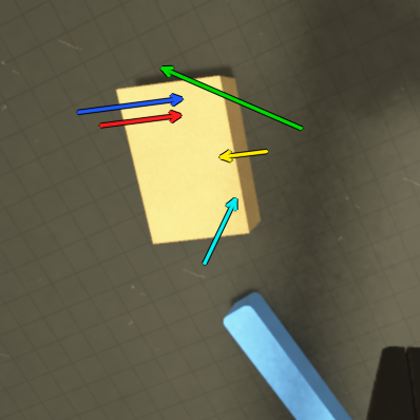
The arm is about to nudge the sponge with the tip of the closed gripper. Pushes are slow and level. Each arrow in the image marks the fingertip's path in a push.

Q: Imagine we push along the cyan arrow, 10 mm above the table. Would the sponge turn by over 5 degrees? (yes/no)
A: yes
